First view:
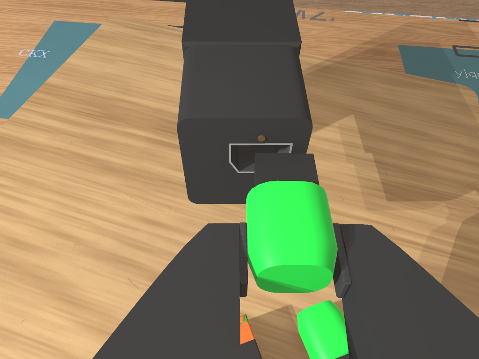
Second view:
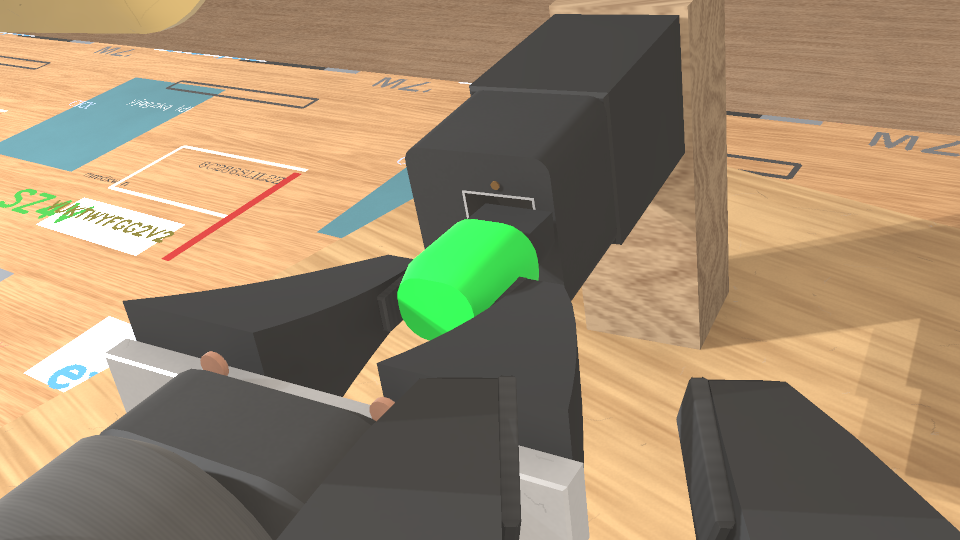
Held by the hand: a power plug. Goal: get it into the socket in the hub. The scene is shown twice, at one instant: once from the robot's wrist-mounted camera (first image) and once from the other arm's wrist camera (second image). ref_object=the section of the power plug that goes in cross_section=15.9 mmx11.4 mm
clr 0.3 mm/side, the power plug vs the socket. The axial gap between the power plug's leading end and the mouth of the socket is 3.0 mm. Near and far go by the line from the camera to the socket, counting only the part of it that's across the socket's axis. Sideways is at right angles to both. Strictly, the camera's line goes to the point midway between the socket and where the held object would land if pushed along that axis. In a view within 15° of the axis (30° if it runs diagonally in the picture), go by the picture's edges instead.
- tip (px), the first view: (282, 166)
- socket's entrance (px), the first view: (259, 158)
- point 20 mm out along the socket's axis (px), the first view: (263, 218)
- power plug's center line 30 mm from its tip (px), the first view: (292, 261)
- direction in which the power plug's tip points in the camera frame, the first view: [0.00, -0.75, 0.66]
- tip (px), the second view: (521, 231)
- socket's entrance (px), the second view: (501, 220)
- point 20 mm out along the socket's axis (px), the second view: (457, 269)
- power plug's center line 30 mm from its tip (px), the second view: (448, 300)
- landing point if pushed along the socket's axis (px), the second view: (527, 224)
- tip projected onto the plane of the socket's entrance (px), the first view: (281, 159)

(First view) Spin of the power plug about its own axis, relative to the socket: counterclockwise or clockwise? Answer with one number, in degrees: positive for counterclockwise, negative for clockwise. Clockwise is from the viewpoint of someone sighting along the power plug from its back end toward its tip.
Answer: 0

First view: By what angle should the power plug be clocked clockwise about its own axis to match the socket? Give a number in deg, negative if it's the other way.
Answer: 0

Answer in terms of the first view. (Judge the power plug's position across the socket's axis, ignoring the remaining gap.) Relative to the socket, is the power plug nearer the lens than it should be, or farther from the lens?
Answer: Farther

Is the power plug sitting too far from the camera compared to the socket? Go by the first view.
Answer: Yes

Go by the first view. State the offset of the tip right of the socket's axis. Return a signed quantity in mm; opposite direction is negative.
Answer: 6.2

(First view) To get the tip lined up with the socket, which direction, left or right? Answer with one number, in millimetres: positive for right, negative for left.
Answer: -6.2

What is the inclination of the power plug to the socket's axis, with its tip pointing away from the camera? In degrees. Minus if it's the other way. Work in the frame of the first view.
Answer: 4

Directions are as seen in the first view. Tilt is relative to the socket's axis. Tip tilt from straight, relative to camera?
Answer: 4° away from the camera.

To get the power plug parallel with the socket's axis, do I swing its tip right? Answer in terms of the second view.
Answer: no
